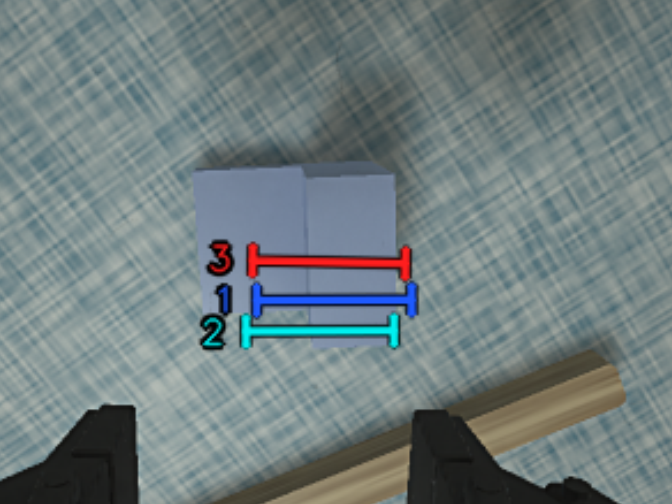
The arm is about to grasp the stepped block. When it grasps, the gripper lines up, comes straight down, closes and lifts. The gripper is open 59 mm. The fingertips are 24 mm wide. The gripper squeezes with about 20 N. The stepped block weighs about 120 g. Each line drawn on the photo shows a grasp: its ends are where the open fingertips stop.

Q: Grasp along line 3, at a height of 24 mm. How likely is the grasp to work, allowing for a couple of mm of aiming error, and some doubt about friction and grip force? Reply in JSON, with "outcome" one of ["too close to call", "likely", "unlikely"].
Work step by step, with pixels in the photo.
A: Open fingertips: [252, 260] and [405, 263]
Way in: clear.
The fingers overlap it by 33 mm from their tips.
Width at the pads: 28 mm
Once gripped, the pads press on it head-on.
Weight: about 120 g
Center of mass: [317, 244], 13 mm horizontally from the middle of where it's gripped
The pads can hold that.
Answer: {"outcome": "likely"}
